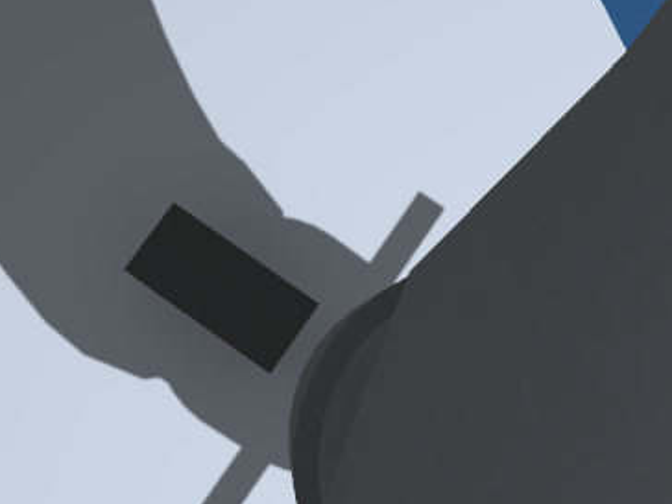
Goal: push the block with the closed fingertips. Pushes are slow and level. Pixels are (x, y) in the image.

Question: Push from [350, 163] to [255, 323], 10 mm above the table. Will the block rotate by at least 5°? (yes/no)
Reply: yes

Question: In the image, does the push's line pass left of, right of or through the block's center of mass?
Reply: Right of it

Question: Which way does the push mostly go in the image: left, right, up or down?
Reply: down
